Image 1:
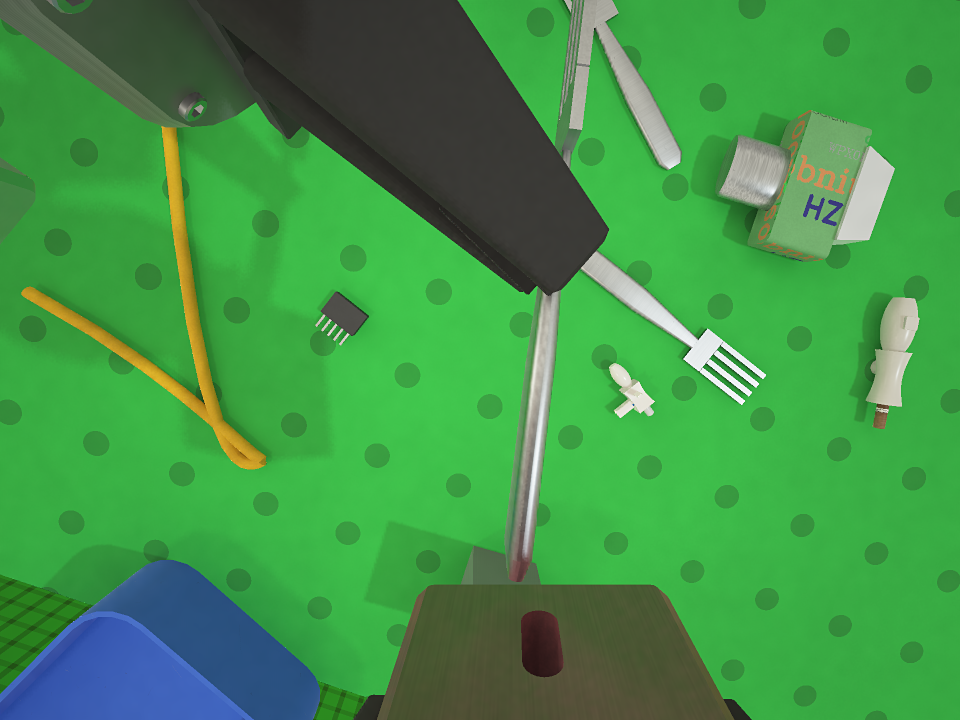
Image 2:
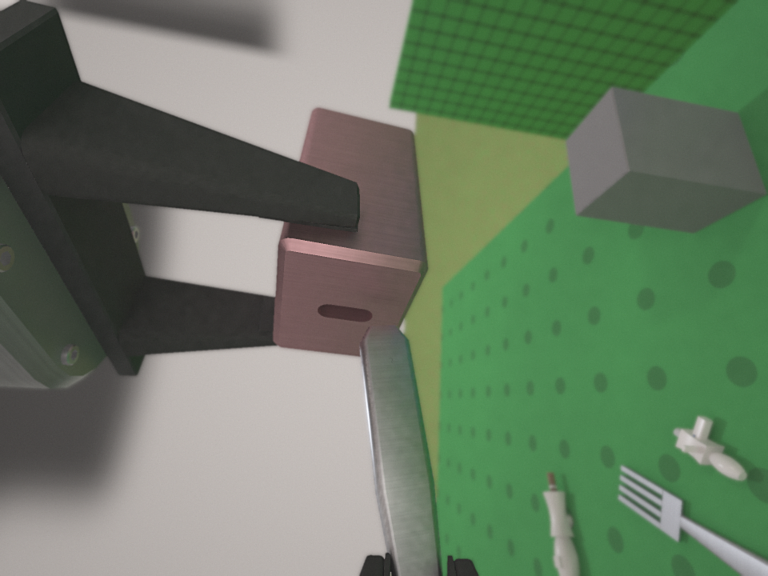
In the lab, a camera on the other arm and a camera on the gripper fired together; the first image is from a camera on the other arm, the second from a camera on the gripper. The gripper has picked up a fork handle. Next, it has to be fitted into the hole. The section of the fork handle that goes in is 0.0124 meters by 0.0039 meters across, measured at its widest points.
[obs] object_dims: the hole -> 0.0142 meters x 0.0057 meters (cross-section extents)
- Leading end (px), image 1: (514, 572)
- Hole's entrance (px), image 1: (541, 640)
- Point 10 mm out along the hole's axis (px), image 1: (539, 576)
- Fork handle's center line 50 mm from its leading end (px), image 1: (550, 274)
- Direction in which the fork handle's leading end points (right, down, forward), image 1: [-0.13, 0.99, -0.05]
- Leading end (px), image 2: (382, 327)
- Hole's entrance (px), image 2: (345, 313)
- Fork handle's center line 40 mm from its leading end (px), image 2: (409, 515)
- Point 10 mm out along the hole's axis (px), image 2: (342, 347)
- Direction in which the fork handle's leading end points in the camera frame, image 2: [-0.14, -0.86, 0.48]
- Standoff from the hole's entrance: 0.005 m
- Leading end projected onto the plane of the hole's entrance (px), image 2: (382, 309)
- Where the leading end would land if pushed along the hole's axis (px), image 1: (515, 603)

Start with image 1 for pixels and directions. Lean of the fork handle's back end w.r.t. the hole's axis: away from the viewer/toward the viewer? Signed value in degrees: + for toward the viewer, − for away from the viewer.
-10

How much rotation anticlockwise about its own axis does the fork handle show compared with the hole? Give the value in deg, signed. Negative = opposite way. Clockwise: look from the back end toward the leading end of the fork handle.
4

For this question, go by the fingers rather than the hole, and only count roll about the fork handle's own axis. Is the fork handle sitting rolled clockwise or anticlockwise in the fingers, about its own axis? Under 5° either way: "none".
Clockwise

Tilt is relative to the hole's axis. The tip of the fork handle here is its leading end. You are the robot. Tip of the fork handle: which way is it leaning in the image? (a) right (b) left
b

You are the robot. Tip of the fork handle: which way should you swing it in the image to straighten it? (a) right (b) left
a

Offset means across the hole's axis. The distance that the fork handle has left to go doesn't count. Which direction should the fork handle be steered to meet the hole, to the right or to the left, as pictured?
It should be steered to the right.

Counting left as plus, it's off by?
4 mm

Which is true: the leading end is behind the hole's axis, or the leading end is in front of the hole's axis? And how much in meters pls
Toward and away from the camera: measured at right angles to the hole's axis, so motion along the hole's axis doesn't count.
Behind, 0.009 m

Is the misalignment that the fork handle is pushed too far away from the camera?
Yes

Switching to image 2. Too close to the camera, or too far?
Too close.

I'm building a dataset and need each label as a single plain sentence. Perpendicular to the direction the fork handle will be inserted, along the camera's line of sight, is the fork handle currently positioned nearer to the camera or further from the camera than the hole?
It is positioned nearer to the camera.
